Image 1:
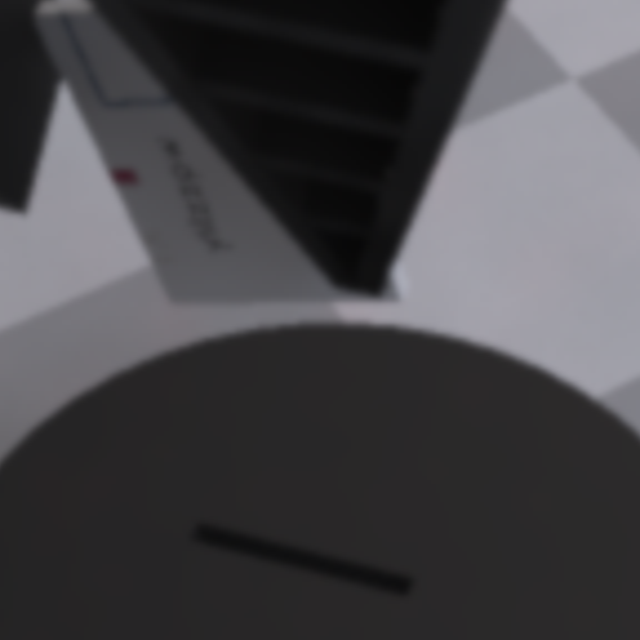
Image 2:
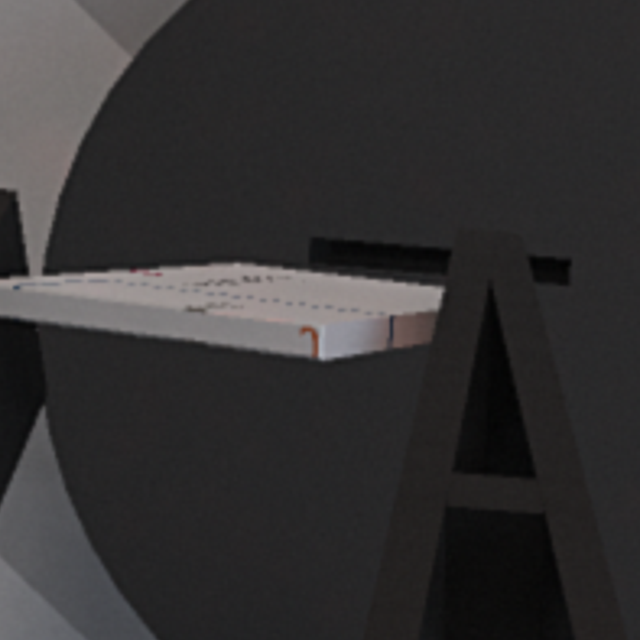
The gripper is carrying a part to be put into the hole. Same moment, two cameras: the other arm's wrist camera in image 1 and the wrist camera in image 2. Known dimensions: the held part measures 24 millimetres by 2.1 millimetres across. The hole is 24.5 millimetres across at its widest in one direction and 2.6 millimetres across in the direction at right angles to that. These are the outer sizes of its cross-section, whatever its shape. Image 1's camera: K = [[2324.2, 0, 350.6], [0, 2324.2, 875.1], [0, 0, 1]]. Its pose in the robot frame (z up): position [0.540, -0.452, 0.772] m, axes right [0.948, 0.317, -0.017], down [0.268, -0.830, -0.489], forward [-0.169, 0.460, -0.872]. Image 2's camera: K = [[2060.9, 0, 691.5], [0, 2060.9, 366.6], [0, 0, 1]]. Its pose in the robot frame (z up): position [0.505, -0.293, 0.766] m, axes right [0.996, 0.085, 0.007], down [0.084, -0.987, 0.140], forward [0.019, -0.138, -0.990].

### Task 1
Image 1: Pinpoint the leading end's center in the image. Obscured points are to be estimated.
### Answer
(288, 296)

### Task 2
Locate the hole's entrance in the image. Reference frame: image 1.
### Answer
(301, 559)

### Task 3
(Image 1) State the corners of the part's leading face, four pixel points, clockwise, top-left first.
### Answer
(179, 290), (410, 287), (402, 303), (171, 305)

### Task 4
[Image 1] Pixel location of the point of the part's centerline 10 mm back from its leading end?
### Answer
(251, 211)

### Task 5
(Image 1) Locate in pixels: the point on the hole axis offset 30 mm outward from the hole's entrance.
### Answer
(290, 366)

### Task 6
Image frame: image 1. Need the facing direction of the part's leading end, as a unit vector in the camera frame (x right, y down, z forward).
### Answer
[0.31, 0.57, 0.76]

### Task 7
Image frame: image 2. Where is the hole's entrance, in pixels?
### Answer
(439, 261)

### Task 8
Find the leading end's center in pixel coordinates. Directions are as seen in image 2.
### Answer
(380, 294)

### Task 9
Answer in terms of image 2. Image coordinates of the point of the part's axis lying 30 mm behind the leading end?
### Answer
(161, 317)

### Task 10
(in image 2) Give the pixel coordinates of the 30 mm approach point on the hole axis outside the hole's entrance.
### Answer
(396, 295)

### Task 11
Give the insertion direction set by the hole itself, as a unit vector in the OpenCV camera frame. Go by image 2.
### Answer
[-0.01, -0.14, 0.99]

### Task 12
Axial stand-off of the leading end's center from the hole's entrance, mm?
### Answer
38 mm

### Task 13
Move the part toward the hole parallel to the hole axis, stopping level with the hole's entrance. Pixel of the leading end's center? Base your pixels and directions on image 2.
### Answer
(439, 251)

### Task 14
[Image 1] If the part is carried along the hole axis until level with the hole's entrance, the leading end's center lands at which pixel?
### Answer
(302, 551)

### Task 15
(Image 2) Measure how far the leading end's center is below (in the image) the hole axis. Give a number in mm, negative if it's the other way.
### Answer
-1

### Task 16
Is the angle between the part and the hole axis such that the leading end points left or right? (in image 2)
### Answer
Right

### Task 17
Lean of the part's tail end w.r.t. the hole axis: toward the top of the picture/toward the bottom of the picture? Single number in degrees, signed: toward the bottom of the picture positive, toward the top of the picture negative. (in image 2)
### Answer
-3.0

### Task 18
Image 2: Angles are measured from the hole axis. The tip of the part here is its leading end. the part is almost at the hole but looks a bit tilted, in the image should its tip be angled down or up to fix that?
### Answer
its tip should be angled up.

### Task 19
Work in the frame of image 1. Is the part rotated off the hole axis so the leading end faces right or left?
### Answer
Right

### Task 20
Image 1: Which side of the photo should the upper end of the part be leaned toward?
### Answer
The right.
